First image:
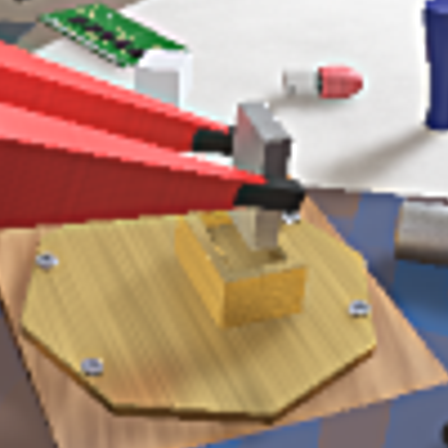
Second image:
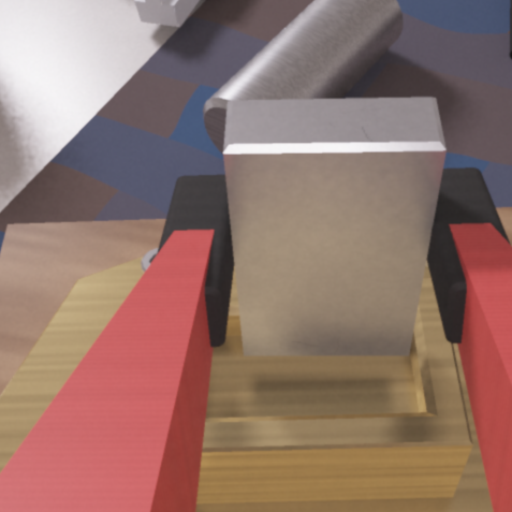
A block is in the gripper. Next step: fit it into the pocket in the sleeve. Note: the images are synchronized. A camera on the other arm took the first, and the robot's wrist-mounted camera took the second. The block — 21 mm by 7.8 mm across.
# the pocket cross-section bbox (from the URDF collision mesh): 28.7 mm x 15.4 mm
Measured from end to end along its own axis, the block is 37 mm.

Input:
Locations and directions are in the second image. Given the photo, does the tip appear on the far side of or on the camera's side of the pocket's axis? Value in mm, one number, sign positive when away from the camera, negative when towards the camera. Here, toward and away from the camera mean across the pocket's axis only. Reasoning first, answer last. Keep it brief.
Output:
The second image: tip at (324, 332), pocket at (310, 357)
The first image: tip at (250, 229), pocket at (240, 234)
Let g be the gap along the axis, d the offset away from the second image's camera, and s the offset to the right in the second image
s ≈ 1.8 mm
In the second image it looks 3.3 mm out along the axis: 0.5 g + 0.86 d - 0.01 s = 3.3
In the first image it looks 1.7 mm out along the axis: 0.81 g + 0.21 d - 0.55 s = 1.7
Solving: g = 2.7 mm, d = 2.3 mm
Answer: 2.3
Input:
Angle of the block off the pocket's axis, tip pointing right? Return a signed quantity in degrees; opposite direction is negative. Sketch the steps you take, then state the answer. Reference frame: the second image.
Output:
Tip at (324, 332)
30 mm back along its center line: (330, 168)
If it were straight, that would be at (331, 176)
The difference has a component of 1.0 px left
At about 9.76 px/mm, that's 1.0 / 9.76 = 0.1 mm
Its back end leans asin(0.1 / 30) = 0° that way
Answer: 0
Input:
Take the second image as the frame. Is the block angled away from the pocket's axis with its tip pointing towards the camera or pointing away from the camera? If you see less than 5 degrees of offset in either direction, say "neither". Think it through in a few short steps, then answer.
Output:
Tip at (324, 332)
30 mm back along its center line: (330, 168)
If it were straight, that would be at (331, 176)
The difference has a component of 7.6 px away from the camera
At about 7.05 px/mm, that's 7.6 / 7.05 = 1.1 mm
Its back end leans asin(1.1 / 30) = 2° that way, so its tip points towards the camera
Answer: neither
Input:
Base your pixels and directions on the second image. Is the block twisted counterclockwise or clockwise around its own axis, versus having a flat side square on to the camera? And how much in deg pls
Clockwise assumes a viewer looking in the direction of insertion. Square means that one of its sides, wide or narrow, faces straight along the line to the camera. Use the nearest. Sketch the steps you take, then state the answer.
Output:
Across its tip, its midline runs from (249, 333) to (401, 332)
Square to the camera, that would run from (249, 329) to (401, 336)
So it's rolled about 4° counterclockwise
Answer: counterclockwise, 4 degrees
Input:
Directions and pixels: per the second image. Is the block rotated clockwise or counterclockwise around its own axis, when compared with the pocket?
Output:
clockwise
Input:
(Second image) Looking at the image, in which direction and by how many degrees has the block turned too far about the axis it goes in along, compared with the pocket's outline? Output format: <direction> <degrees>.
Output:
clockwise 2
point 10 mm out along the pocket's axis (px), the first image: (243, 206)
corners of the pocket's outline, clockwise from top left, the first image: (197, 211), (245, 203), (285, 258), (234, 268)
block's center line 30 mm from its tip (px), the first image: (262, 139)
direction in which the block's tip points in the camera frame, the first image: [-0.04, 0.88, 0.47]
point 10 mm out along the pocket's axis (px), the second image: (311, 316)
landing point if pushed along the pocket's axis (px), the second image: (324, 344)
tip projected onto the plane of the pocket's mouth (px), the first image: (249, 237)
